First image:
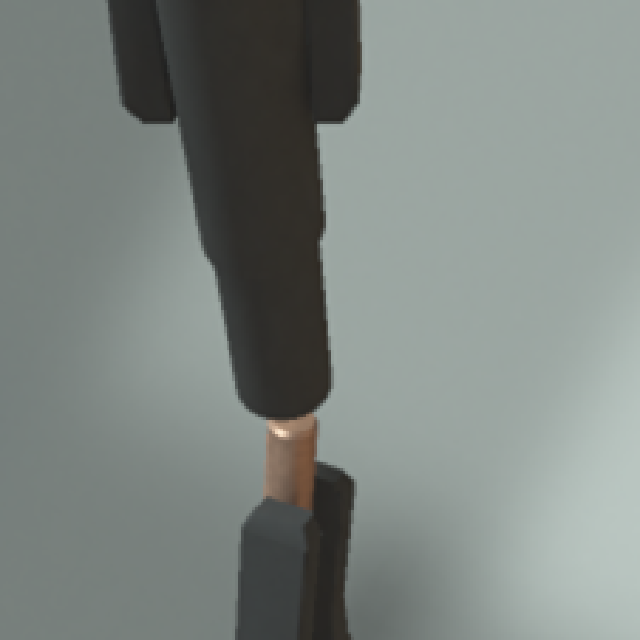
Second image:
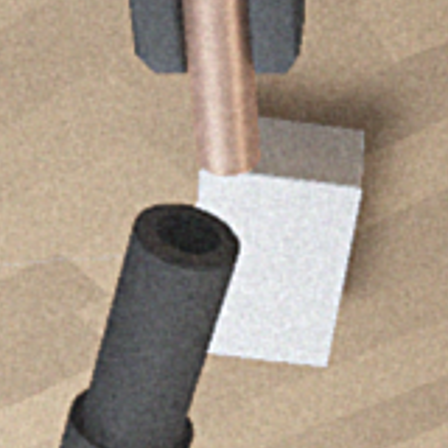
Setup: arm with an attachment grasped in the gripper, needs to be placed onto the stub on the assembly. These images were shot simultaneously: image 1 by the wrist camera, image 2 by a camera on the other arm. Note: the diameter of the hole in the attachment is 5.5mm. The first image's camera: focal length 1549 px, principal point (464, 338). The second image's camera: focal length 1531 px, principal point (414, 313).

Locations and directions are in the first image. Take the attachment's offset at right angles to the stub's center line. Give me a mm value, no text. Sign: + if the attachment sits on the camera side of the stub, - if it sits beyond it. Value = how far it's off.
3.7

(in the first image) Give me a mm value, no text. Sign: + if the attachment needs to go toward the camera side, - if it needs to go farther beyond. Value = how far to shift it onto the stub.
-3.7

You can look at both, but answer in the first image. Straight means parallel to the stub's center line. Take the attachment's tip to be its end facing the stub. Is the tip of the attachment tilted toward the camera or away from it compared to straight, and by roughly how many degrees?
Away from the camera, 17°

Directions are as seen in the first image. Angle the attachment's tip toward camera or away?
toward

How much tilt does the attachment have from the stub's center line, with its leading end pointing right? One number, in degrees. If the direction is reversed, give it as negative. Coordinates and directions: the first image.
7

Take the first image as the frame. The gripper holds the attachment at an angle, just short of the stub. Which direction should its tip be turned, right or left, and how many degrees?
Left, 7 degrees

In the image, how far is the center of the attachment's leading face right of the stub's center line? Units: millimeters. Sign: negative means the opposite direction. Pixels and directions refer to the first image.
-1.1

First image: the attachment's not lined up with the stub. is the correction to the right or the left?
to the right

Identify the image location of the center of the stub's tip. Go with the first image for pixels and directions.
(293, 419)

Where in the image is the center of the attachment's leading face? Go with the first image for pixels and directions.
(284, 383)

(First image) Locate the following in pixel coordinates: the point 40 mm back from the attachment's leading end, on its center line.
(240, 61)

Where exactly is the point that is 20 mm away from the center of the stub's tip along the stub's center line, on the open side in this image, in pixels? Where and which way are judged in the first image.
(305, 247)

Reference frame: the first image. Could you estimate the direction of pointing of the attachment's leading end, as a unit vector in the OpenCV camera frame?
[-0.01, 0.62, 0.78]

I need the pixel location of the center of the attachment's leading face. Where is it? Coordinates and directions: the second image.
(188, 233)

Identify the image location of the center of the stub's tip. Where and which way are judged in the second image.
(228, 163)

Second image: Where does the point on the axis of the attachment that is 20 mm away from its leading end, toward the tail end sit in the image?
(136, 408)

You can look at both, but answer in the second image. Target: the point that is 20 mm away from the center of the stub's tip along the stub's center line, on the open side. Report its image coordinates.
(243, 360)

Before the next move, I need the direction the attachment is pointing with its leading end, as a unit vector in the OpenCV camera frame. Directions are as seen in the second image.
[0.32, -0.76, -0.57]

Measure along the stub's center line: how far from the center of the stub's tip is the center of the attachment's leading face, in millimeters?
7.0 mm

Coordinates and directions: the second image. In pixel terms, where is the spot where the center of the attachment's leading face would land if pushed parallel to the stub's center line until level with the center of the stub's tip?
(181, 160)

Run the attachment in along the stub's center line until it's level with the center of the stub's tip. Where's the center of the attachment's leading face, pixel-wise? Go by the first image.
(281, 441)

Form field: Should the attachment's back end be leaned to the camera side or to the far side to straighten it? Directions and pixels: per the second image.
The back end should be leaned 3° to the camera side.

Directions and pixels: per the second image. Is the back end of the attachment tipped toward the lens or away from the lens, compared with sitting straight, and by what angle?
Away from the lens, 3°
